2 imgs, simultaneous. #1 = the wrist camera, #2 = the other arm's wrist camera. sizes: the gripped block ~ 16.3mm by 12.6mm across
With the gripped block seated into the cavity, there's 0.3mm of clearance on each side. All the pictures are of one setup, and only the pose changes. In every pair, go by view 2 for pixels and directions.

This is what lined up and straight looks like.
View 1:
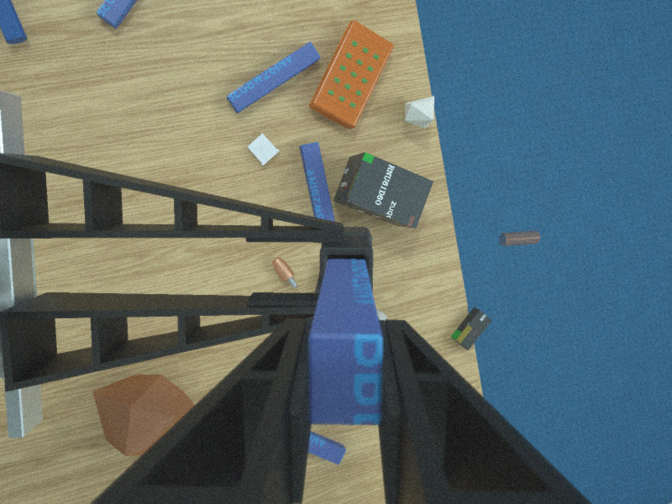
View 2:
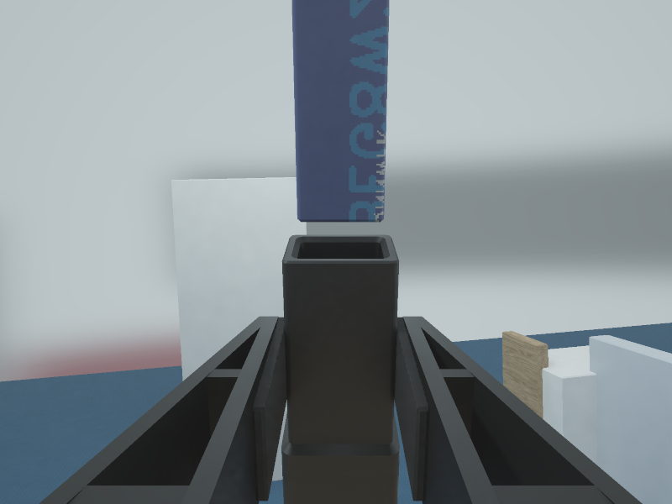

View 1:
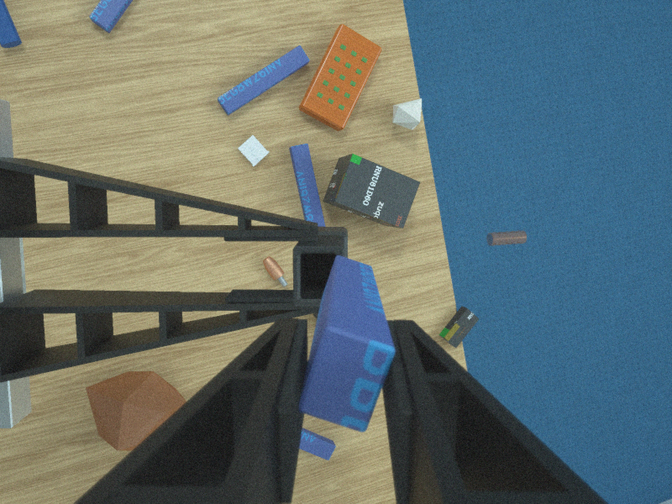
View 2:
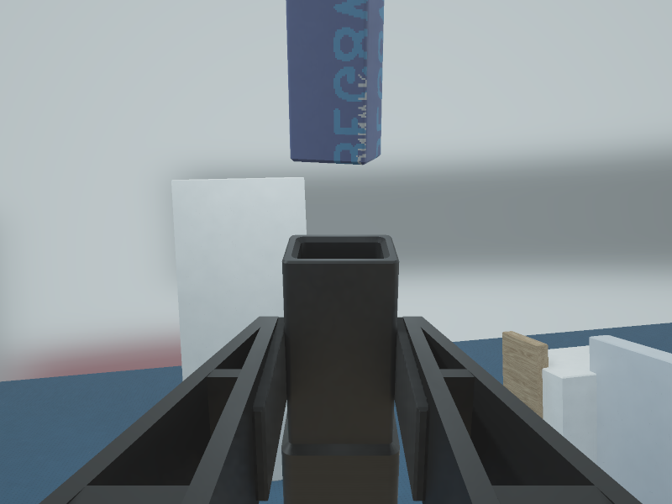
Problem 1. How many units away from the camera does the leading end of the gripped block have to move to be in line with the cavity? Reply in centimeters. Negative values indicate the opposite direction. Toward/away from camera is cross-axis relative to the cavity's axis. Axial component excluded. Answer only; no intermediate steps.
-1.03
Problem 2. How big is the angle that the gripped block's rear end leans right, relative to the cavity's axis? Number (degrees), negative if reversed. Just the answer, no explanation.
0.0
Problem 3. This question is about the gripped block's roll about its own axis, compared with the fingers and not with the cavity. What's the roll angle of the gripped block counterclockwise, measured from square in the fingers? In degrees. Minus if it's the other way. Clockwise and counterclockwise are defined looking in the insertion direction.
-18.1

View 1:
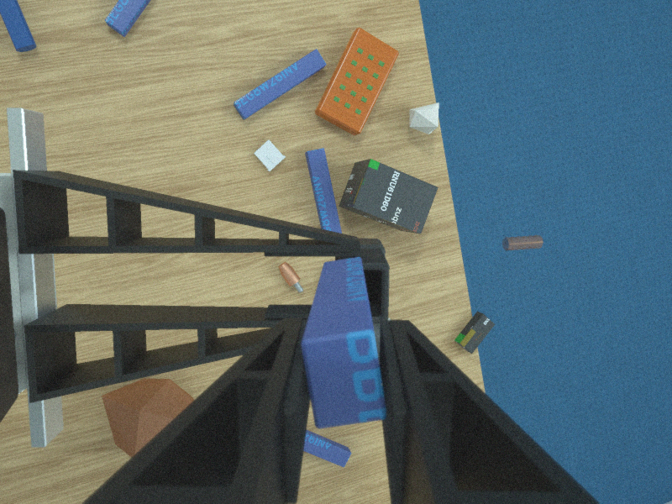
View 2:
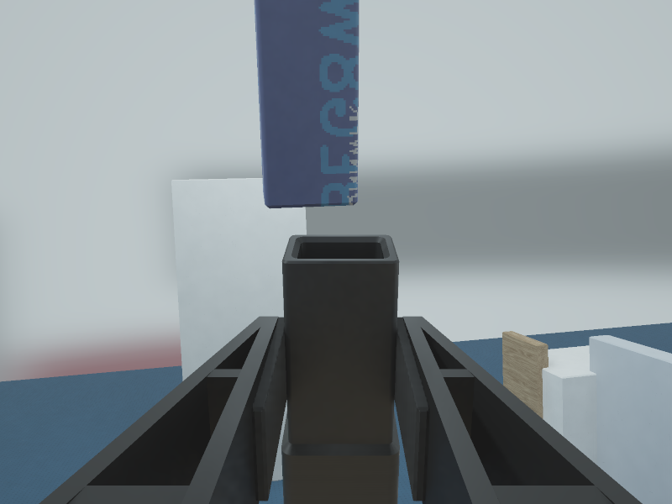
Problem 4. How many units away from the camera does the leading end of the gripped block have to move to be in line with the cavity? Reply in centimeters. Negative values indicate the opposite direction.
0.60
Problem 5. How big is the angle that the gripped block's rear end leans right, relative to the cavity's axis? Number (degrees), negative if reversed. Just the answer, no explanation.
-0.1
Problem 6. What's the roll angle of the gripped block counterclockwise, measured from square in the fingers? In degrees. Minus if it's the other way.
9.3

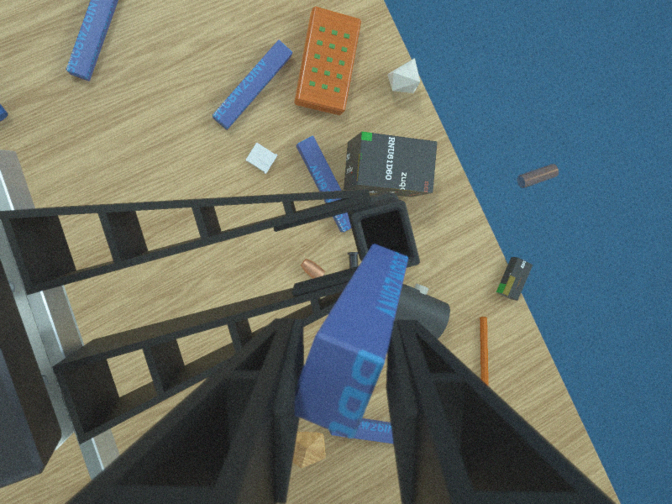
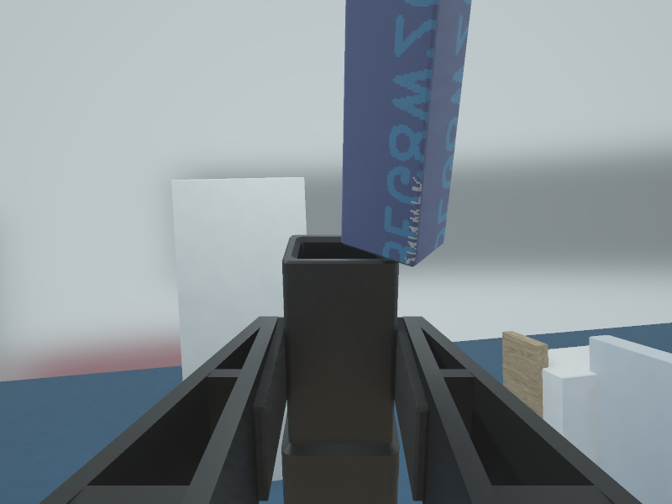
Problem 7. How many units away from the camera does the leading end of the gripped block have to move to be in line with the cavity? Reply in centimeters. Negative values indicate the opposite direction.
0.35
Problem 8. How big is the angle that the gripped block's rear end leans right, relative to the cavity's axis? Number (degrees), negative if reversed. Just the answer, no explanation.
1.4
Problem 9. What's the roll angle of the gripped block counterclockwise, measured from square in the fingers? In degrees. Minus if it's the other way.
-19.2

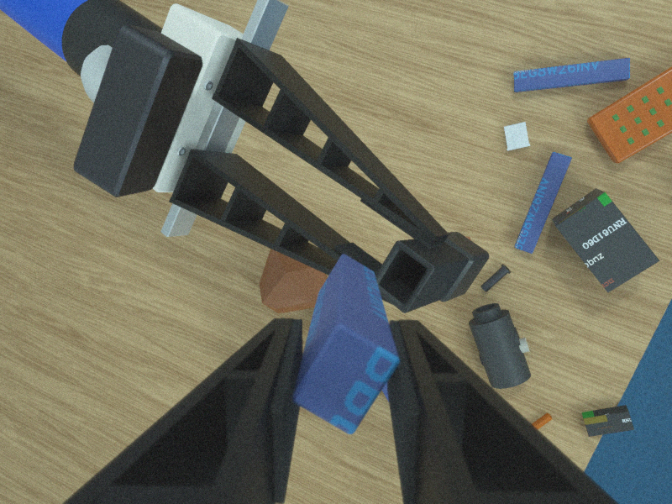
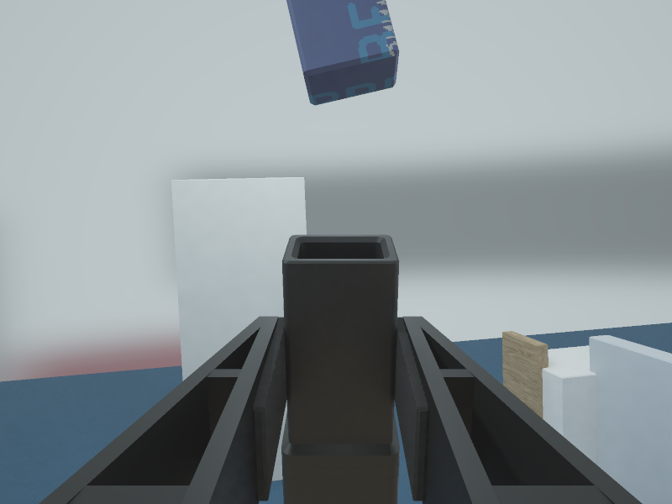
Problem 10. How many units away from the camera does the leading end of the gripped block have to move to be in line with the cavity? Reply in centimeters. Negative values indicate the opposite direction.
0.49
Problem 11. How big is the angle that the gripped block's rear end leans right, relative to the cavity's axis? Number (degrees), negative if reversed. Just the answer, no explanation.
-12.9
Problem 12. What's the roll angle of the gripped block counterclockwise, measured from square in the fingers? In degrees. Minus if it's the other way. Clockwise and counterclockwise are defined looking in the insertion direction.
-30.6

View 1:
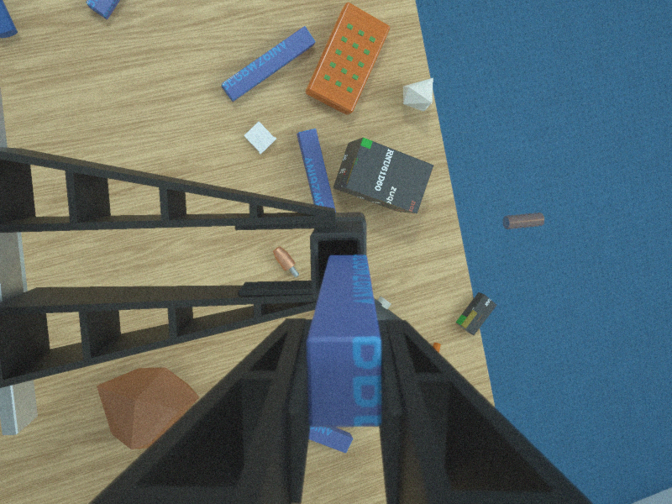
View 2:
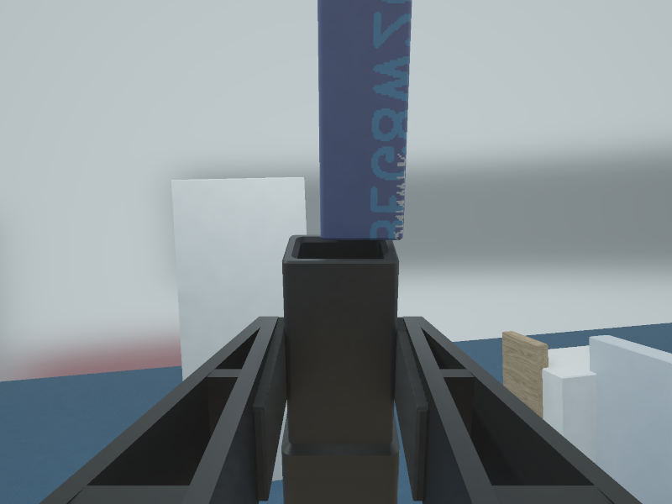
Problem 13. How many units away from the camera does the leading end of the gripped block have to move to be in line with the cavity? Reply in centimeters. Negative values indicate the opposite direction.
-0.35
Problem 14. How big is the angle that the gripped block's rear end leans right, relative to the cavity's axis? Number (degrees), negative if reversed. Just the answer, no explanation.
0.0
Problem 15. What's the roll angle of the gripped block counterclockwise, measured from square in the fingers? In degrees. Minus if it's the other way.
1.4
